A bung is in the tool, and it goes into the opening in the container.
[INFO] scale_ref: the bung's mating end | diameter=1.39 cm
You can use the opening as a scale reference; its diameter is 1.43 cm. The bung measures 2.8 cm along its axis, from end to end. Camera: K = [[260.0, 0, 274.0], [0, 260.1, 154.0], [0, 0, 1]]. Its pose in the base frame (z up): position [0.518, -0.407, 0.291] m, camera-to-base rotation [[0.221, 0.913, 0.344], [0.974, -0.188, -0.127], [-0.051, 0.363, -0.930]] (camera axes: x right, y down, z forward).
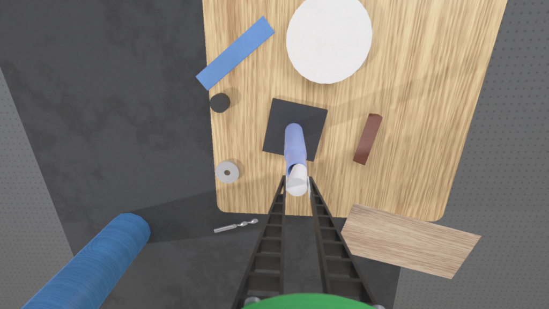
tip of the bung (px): [299, 170]
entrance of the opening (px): [296, 171]
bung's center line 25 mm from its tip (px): [297, 184]
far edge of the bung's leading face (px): [299, 176]
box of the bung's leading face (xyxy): [292, 163, 306, 176]
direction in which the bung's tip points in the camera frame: [0.16, -0.36, 0.92]
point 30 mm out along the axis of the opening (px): [297, 188]
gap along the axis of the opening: 8 mm
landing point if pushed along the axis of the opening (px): [299, 166]
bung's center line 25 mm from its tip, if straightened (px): [300, 185]
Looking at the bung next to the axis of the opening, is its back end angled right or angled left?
left
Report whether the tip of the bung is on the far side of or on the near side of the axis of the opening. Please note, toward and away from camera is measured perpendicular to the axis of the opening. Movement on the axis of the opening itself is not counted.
near side
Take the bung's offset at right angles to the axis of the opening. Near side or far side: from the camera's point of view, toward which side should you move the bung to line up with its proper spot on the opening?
Far side
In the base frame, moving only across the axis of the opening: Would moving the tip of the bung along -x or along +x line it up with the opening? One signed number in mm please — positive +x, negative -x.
4
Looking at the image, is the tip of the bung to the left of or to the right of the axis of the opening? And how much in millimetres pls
right, 3 mm
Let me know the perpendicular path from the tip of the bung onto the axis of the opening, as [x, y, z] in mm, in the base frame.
[4.1, -3.1, 0.0]
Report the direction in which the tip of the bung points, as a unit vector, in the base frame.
[0.03, 0.11, -0.99]
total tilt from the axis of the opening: 6°
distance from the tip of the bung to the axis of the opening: 5 mm
